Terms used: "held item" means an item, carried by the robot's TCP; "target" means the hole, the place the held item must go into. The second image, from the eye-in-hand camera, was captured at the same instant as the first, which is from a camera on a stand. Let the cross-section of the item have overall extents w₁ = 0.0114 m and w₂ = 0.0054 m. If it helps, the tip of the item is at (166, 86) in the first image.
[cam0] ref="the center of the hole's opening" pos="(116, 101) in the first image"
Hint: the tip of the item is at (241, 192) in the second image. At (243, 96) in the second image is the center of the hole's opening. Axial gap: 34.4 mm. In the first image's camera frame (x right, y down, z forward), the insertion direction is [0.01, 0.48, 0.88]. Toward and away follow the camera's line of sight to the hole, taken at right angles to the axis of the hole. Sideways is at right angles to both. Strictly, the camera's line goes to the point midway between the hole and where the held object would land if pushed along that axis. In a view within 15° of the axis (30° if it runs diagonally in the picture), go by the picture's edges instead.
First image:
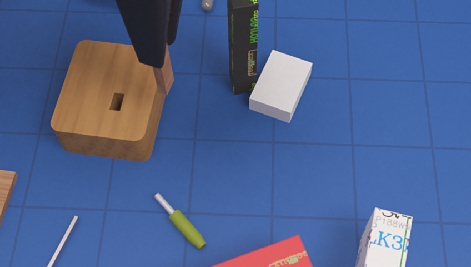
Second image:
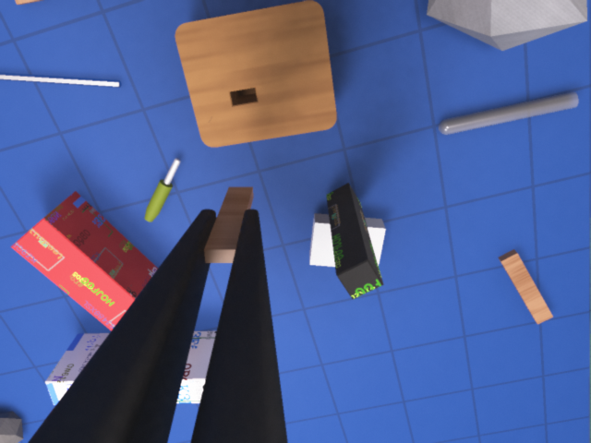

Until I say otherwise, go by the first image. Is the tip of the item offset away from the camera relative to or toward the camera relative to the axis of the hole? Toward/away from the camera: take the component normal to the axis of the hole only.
Toward

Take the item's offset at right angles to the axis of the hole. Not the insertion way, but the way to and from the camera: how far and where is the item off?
21 mm too close to the camera

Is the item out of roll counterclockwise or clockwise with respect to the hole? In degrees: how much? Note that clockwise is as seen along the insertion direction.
Clockwise, 9 deg

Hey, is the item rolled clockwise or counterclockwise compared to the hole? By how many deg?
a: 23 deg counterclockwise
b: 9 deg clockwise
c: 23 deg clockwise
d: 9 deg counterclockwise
b

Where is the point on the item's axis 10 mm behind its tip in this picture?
(164, 76)

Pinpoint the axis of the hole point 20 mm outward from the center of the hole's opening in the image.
(111, 84)

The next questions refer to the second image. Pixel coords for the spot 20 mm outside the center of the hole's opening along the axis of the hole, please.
(238, 105)

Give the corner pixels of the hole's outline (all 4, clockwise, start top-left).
(229, 92), (254, 87), (257, 101), (232, 105)

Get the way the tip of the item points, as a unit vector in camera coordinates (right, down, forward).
[0.01, -0.42, 0.91]

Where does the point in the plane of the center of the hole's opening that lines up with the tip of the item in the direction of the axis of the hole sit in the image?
(248, 168)

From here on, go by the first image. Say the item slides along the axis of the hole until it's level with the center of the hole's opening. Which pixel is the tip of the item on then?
(172, 115)
